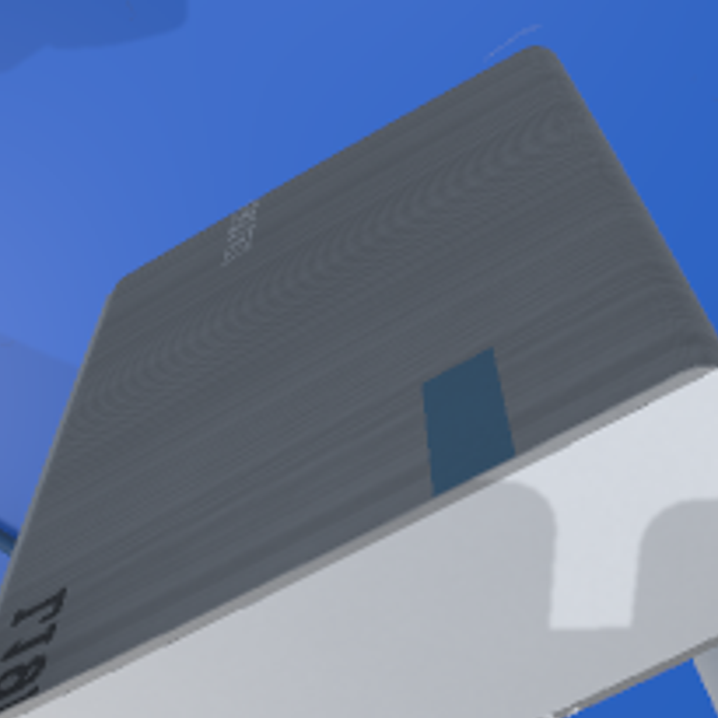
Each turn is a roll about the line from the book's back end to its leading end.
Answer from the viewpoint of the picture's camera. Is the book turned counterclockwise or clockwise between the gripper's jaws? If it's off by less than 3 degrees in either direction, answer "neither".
counterclockwise
